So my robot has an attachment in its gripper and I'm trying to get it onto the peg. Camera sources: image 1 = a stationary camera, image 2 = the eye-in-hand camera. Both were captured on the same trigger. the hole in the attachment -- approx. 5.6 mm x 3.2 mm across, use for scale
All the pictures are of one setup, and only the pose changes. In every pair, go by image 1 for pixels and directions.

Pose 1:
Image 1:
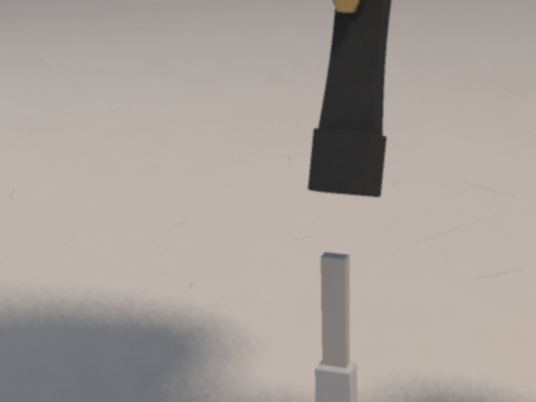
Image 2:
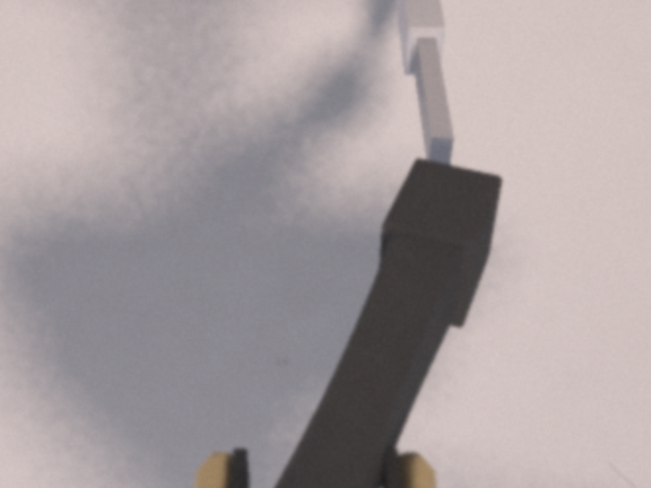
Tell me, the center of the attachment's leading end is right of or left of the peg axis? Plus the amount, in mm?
2.0 mm right
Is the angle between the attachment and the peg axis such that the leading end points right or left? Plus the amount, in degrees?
6° left
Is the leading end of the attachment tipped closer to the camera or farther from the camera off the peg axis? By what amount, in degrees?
20° closer
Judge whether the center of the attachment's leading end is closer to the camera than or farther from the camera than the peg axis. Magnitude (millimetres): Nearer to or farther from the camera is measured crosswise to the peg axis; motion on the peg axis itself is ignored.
0.6 mm closer
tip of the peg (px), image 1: (335, 255)
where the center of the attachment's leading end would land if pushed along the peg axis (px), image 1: (344, 256)
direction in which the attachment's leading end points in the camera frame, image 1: [-0.09, 0.99, 0.06]

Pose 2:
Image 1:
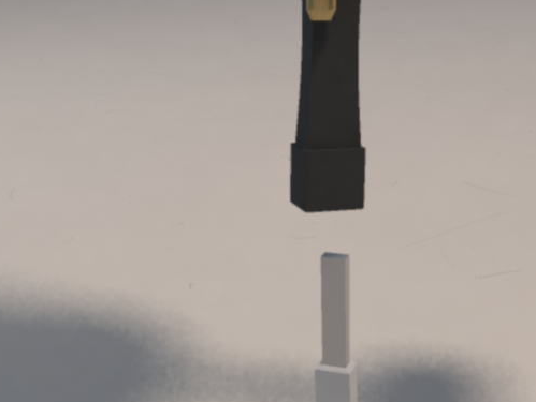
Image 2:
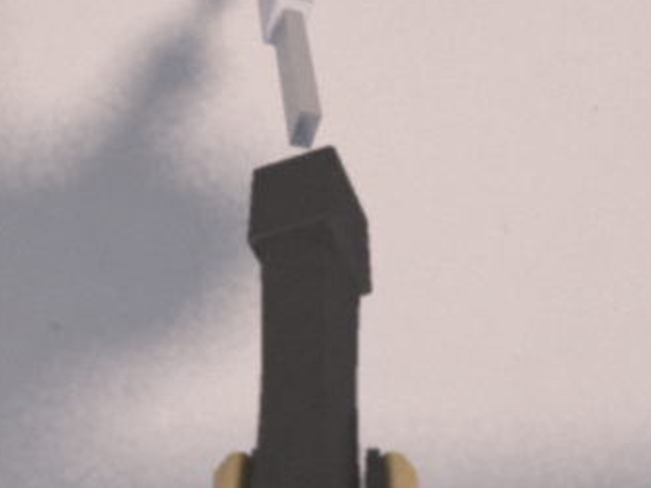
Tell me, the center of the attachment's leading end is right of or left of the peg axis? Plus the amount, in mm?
1.6 mm left
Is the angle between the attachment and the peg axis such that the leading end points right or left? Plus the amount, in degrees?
2° left
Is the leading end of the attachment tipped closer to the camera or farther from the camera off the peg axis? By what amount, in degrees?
6° closer
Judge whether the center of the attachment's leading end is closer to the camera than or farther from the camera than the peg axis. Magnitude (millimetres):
0.4 mm farther
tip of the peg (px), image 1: (335, 255)
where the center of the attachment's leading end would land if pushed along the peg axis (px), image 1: (327, 255)
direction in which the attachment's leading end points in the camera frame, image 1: [-0.01, 0.96, 0.29]

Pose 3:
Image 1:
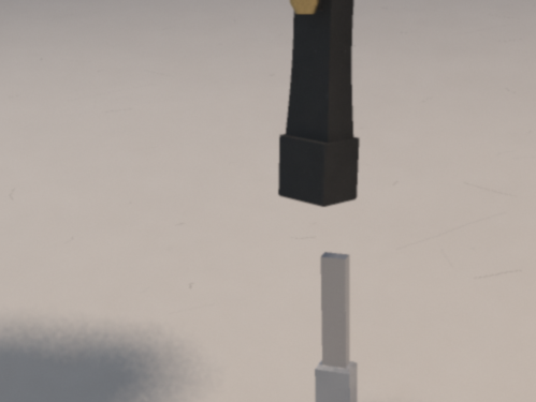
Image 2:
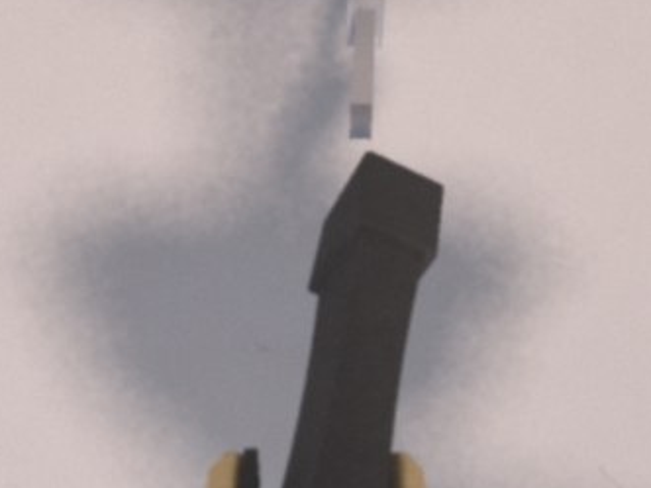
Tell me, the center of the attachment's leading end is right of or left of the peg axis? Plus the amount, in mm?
3.4 mm left
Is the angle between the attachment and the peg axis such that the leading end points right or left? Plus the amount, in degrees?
3° left
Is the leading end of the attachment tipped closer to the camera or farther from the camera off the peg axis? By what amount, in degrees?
5° closer
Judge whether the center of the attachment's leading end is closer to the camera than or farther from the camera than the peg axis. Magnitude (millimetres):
2.0 mm closer
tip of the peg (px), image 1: (335, 255)
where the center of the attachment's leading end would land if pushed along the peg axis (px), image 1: (318, 259)
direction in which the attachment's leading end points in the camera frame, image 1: [-0.02, 0.95, 0.30]

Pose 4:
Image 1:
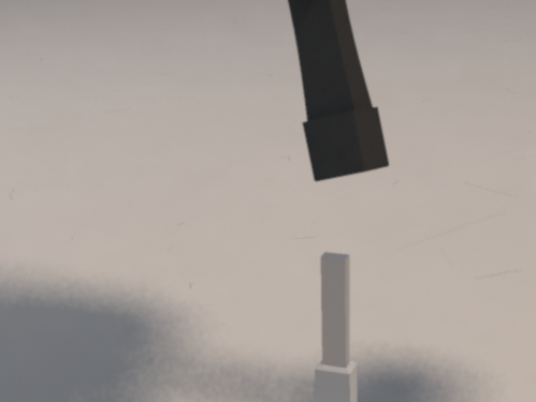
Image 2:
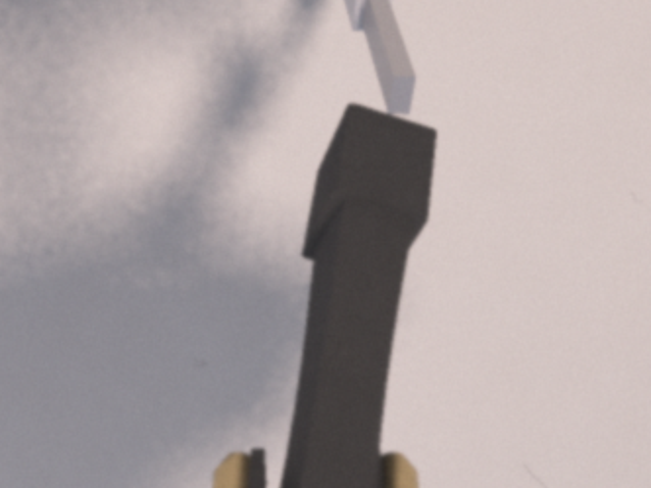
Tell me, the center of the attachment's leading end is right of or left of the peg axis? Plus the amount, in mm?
3.5 mm right
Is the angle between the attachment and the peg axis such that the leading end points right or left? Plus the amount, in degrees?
11° right
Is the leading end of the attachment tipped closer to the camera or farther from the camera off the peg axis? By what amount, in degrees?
17° closer
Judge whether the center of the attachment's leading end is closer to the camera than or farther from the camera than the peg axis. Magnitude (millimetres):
5.0 mm farther
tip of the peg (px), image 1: (335, 255)
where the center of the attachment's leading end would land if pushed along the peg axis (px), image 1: (352, 246)
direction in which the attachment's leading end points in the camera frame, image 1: [0.21, 0.97, 0.09]
